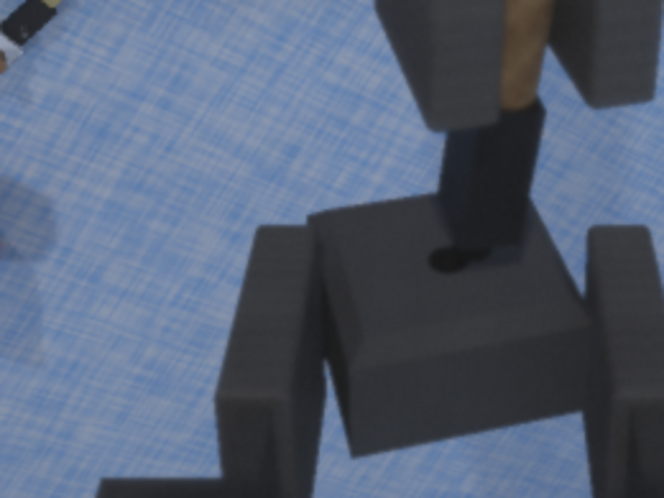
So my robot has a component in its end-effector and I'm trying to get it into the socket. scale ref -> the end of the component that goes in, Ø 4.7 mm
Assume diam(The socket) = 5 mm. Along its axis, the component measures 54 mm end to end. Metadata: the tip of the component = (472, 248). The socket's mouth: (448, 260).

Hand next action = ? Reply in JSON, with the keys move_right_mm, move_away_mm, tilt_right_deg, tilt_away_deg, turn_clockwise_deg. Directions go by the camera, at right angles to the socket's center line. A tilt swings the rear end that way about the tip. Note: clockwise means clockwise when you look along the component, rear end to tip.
{"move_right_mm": -2.9, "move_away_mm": 1.0, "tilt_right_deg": -6, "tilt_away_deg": 3, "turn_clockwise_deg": 0}
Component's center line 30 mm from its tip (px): (508, 41)
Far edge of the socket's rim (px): (448, 246)
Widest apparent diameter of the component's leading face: 39 px
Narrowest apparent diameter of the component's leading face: 27 px
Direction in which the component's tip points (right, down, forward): [-0.13, 0.86, 0.50]
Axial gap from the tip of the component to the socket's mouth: 2.7 mm
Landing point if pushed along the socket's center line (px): (472, 266)
